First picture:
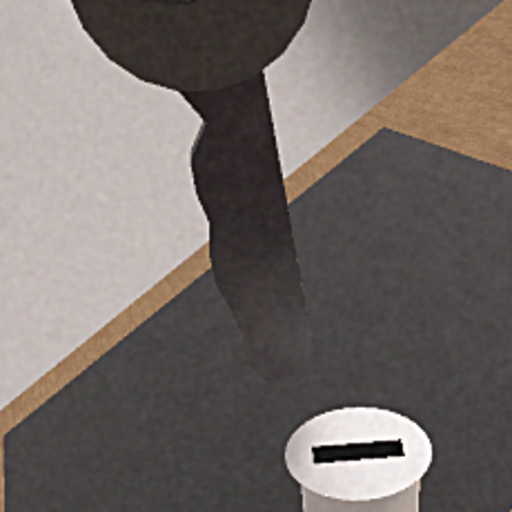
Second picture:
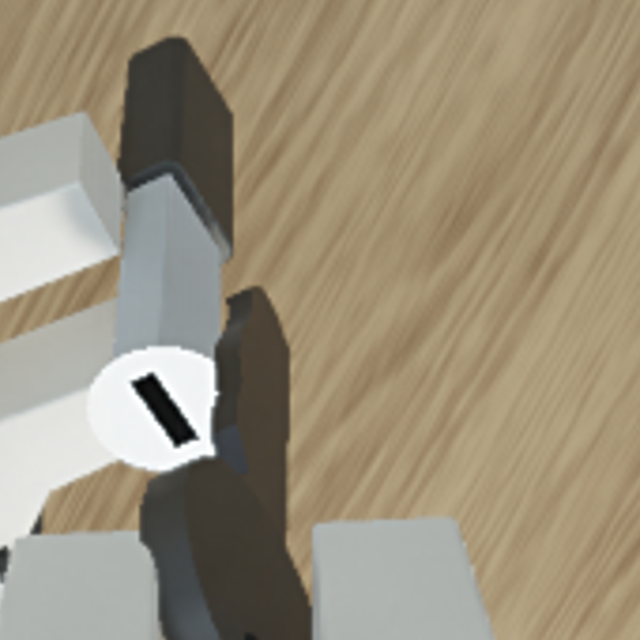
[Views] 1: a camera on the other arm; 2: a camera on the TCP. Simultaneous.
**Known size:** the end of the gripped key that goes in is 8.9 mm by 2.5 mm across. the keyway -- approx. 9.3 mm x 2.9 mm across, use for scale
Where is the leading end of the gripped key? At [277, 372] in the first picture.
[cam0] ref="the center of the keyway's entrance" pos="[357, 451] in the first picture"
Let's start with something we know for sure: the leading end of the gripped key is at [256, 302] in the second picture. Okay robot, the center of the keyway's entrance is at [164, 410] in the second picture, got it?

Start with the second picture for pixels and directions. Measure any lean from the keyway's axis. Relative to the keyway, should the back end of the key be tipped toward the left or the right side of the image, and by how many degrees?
Toward the right side, 2 degrees
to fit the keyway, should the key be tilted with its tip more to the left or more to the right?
left
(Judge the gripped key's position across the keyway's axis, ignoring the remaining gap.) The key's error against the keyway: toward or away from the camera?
Toward
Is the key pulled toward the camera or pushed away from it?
pulled
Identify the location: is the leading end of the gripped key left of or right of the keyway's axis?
Right
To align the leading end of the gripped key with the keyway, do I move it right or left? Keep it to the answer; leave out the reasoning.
Left
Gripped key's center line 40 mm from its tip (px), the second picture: [240, 579]
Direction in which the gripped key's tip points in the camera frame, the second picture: [0.07, -0.49, 0.87]
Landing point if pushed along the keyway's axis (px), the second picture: [256, 296]
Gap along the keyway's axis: 1.0 mm
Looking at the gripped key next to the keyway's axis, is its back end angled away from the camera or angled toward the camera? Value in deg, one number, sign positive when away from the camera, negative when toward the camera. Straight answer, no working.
-5
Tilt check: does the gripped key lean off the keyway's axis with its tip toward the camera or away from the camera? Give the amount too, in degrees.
Away, 5 degrees
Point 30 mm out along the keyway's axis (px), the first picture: [349, 172]
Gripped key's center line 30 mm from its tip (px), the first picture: [222, 109]
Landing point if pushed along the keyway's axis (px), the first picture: [278, 380]
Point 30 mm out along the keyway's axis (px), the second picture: [153, 637]
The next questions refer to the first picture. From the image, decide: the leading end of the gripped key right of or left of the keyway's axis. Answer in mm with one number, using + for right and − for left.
-8.0
